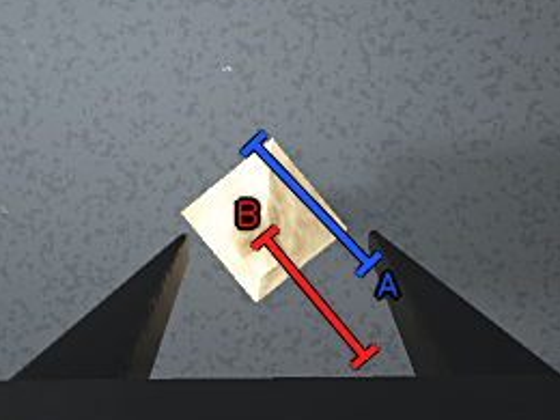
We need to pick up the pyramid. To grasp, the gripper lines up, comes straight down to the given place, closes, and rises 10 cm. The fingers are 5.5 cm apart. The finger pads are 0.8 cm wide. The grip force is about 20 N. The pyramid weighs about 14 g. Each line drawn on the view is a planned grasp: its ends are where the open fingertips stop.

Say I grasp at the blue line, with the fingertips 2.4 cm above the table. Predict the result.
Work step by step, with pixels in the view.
Open fingertips: [253, 143] and [368, 264]
Way in: clear.
Between the pads: nothing. They close 1.2 cm to the side of it.
Answer: The fingers miss it, and close on air.
